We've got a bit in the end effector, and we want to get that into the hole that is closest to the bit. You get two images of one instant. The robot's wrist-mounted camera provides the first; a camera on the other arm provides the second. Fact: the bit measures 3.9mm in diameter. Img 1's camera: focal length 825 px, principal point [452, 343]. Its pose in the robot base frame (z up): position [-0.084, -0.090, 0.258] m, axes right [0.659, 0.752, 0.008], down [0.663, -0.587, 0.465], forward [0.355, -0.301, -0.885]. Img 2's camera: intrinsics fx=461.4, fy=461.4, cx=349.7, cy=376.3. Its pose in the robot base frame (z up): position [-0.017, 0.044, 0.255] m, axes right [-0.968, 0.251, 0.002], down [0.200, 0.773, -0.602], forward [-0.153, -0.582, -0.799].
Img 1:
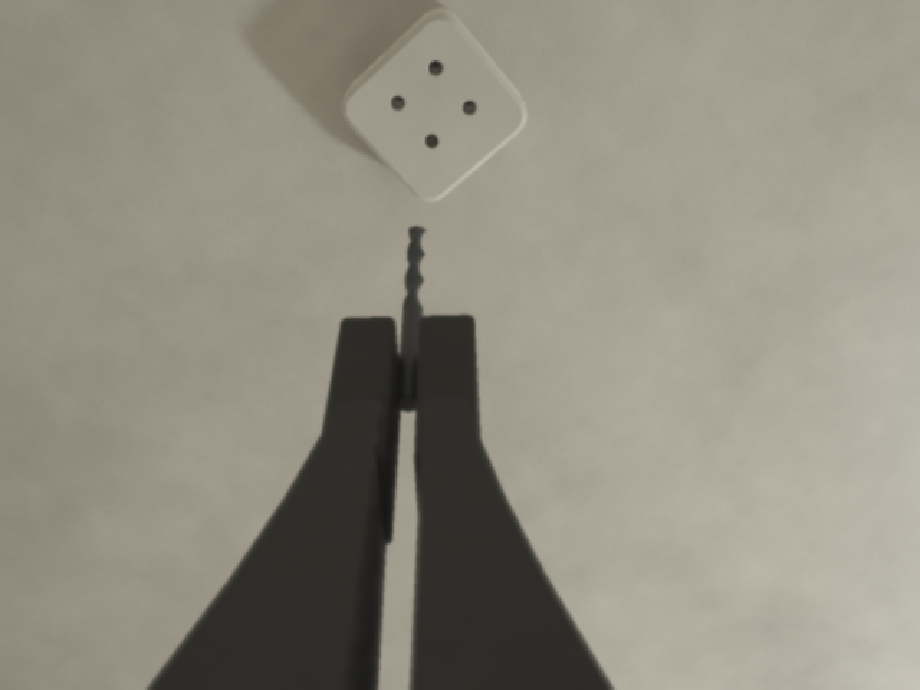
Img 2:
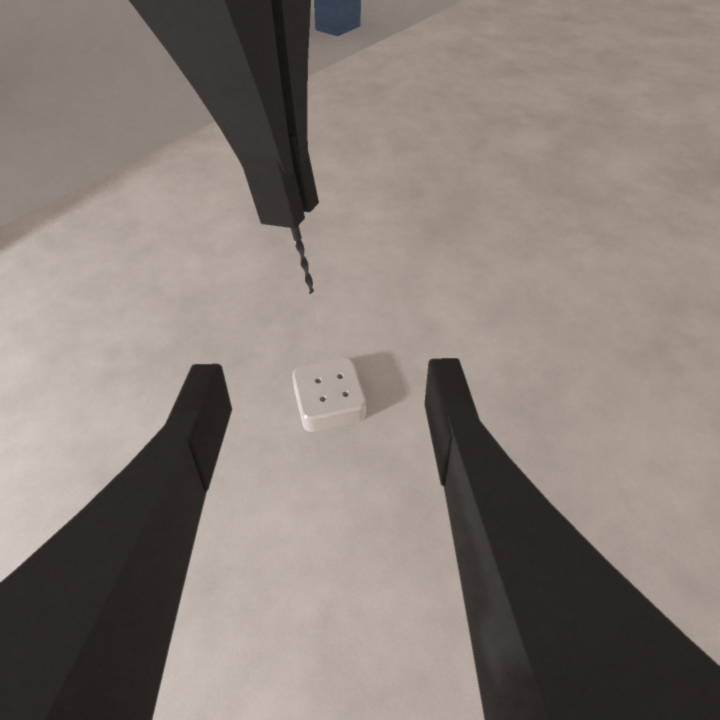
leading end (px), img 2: [311, 291]
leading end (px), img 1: [417, 229]
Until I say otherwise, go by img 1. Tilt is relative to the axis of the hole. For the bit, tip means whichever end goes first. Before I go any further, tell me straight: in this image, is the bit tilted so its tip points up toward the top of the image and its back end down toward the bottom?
Yes
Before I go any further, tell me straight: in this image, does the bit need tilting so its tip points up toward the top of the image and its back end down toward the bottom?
No
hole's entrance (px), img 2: [318, 380]
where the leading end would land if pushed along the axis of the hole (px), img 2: [319, 378]
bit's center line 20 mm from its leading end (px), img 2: [303, 259]
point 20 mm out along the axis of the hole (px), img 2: [316, 361]
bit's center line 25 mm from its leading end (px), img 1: [413, 294]
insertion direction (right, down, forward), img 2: [0.00, 0.60, 0.80]
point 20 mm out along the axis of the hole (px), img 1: [430, 159]
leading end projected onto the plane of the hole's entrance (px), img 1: [424, 142]
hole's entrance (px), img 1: [431, 141]
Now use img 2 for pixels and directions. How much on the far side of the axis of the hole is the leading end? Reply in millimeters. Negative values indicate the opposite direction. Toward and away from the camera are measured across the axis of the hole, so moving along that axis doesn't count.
2
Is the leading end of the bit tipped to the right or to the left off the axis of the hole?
right
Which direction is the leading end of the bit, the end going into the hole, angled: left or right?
right
